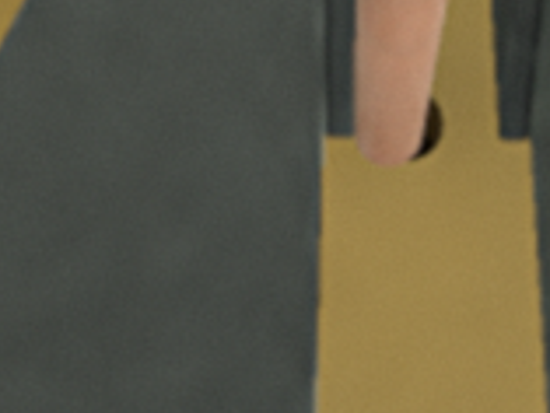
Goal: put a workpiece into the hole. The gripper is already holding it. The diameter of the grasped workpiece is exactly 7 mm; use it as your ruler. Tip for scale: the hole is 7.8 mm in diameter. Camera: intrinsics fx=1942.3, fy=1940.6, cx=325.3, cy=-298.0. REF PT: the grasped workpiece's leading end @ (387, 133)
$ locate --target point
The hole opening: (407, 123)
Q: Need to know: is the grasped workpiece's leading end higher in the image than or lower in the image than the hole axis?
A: Lower
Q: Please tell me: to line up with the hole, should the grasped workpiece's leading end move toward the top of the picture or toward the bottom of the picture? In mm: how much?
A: Up, 2 mm
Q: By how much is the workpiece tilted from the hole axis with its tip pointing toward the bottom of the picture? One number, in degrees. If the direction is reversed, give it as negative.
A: 0.0
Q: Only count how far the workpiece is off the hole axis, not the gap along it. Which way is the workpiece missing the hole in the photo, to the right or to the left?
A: It's missing it to the left.
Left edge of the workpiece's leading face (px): (354, 133)
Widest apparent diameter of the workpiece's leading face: 67 px
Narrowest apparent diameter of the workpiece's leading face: 66 px
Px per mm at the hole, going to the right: 9.4
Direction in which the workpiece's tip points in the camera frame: [0.01, 0.39, 0.92]
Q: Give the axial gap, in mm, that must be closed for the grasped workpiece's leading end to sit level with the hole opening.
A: Hard to tell from nearly end-on: roughly 0 to 17 mm. A look from the side would settle it.
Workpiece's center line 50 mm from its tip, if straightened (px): (398, 21)
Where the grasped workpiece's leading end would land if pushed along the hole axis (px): (387, 138)
